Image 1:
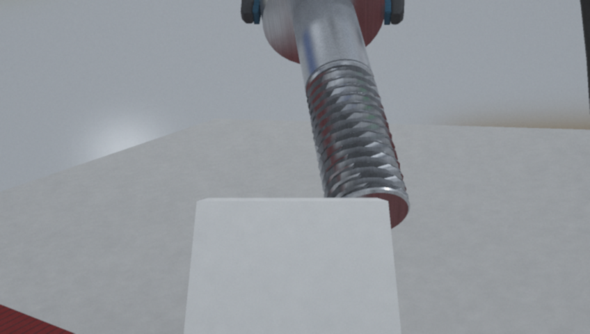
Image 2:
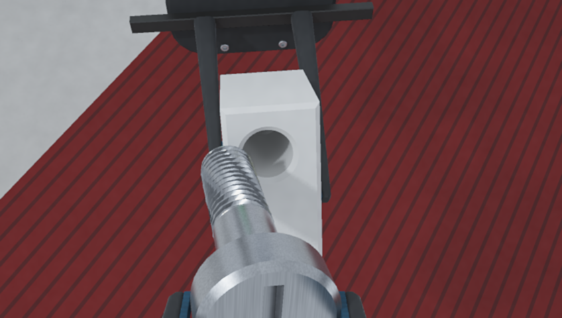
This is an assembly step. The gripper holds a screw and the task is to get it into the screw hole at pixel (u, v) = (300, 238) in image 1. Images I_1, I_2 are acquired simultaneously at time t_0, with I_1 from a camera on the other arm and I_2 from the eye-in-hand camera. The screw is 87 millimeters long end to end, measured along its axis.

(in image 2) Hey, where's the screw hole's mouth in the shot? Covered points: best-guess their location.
(267, 156)
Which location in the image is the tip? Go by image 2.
(226, 167)
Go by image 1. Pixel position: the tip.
(370, 215)
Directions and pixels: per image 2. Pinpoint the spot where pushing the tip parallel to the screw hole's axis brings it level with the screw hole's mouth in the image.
(226, 161)
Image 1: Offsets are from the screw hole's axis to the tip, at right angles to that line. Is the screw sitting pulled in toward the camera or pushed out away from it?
Pushed out away from the camera, 2 mm.
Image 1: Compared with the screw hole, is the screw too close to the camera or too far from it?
Too far
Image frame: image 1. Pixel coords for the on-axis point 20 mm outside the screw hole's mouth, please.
(300, 165)
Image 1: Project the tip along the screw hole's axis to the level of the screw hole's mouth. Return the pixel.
(372, 240)
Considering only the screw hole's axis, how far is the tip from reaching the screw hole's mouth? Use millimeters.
6 mm
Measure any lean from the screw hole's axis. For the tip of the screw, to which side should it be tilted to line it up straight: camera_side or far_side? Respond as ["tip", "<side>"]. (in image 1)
["tip", "far_side"]
